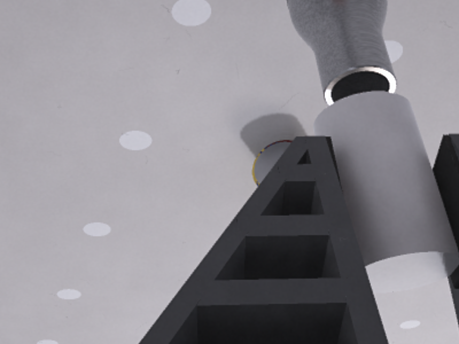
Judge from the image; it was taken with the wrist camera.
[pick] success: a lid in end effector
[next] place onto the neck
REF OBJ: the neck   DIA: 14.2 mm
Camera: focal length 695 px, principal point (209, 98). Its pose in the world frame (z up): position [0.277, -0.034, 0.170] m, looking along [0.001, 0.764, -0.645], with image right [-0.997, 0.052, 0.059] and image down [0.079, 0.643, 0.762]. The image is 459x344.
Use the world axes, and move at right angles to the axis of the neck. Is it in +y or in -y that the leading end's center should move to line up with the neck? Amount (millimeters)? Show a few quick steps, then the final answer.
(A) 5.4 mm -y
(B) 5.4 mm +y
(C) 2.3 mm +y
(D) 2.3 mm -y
Move right ≈ 1.0 mm, along [-0.96, -0.26, 0.00]
Move away from the camera ≈ 2.7 mm, along [-0.26, 0.96, 0.00]
y: 1.0 × -0.26 + 2.7 × 0.96 = 2.3 mm
So: C
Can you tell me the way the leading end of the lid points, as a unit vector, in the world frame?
[0.04, -0.11, -0.99]
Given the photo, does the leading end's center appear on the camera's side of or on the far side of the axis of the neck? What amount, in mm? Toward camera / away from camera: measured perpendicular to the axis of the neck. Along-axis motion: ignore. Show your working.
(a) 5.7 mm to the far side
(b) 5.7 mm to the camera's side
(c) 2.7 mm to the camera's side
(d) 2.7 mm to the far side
Leading end at (361, 118), neck at (360, 90)
Gap along the axis ≈ 8.5 mm
Pushed straight on, it lands at (352, 83)
Its miss has a component of 8.9 px towards the camera
Scale that way ≈ 3.27 px/mm
Offset = 8.9 / 3.27 = 2.7 mm
So: c
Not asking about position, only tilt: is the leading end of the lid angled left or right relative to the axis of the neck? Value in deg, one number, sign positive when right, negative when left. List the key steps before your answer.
Leading end at (361, 118)
20 mm back along its center line: (389, 218)
If it were straight, that would be at (386, 213)
The difference has a component of 1.2 px right
At about 6.15 px/mm, that's 1.2 / 6.15 = 0.2 mm
Its rear end leans asin(0.2 / 20) = 1° that way, so its leading end points left
So: -1
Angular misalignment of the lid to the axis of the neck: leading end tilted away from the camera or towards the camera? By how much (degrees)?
towards, 7°
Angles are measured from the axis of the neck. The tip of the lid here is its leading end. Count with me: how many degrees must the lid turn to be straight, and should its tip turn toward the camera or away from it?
7 degrees, away from the camera.
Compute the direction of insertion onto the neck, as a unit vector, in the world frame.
[0.00, 0.00, -1.00]
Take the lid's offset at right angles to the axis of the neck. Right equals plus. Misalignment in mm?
-1.0 mm
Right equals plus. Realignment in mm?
1.0 mm
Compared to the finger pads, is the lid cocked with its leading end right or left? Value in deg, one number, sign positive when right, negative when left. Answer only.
-5
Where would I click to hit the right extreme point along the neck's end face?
(396, 81)
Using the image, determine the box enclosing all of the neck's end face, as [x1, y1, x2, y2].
[324, 66, 396, 113]
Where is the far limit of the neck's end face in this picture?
(365, 112)
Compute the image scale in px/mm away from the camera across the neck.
3.2
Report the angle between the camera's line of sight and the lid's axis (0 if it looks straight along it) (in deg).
60°
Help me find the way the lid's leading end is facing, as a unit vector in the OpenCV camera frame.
[-0.11, -0.83, 0.55]
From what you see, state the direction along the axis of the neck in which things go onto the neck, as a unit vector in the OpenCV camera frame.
[-0.06, -0.76, 0.64]
